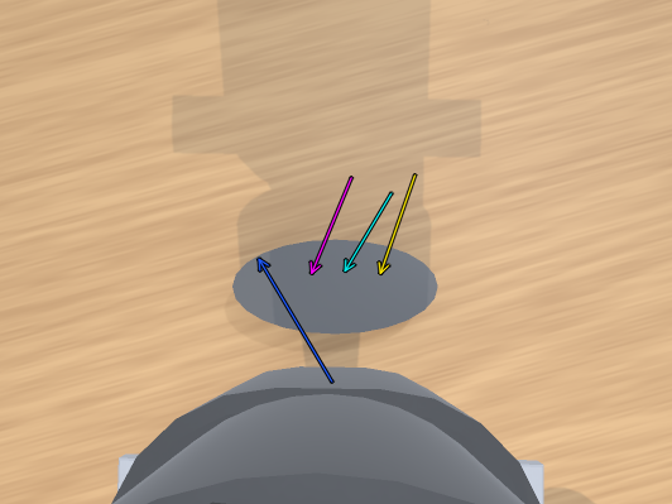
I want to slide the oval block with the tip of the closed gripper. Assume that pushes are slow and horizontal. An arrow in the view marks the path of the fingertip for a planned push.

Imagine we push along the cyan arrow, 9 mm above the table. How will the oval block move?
It slides along with almost no turn.

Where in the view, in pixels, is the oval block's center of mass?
(335, 288)

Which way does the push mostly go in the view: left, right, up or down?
down

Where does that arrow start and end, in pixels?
From (391, 193) to (345, 270)
